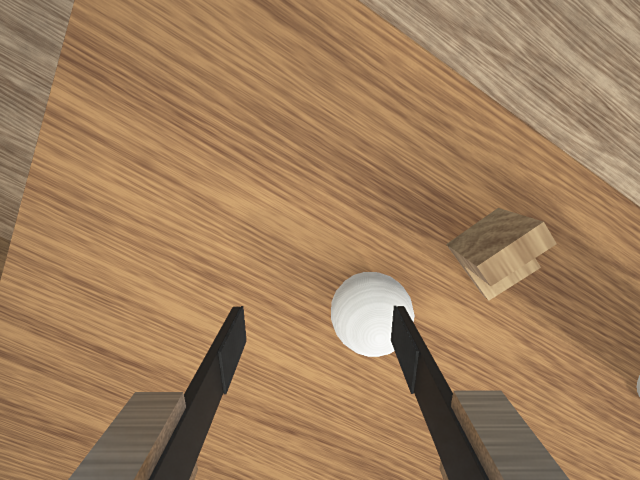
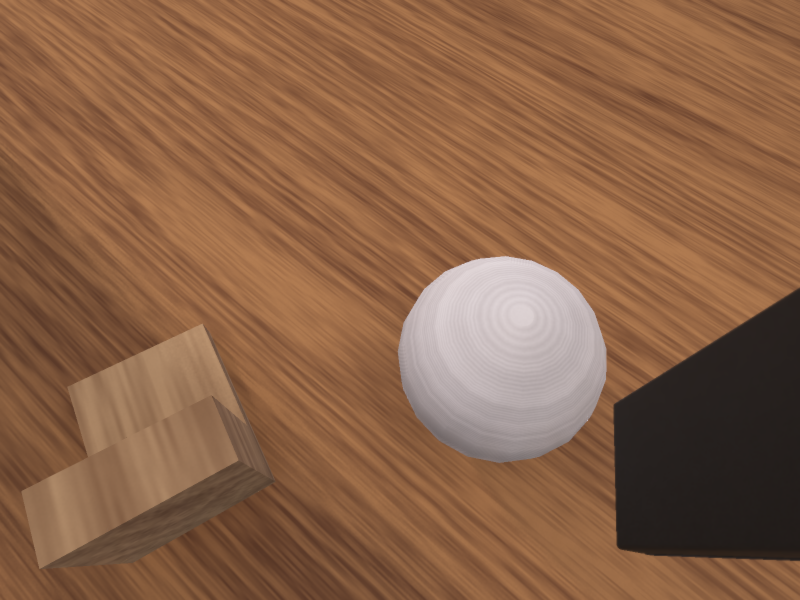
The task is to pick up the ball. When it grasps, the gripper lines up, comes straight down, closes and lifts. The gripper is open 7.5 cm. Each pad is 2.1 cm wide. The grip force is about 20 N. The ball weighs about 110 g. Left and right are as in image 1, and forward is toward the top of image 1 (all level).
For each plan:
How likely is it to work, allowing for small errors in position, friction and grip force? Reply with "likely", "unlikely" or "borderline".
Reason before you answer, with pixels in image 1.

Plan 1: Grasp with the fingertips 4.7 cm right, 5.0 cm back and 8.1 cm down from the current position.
Open fingertips: [329, 317] and [417, 317]
Their height above the table: 4.4 cm
Way in: clear.
The fingers overlap it by 2.7 cm from their tips.
Width at the pads: 6.7 cm
Once gripped, the pads press on it about 10° from head-on.
Weight: about 110 g
Center of mass: [371, 312], 0.1 cm horizontally from the middle of where it's gripped
The pads can hold that.
Answer: likely
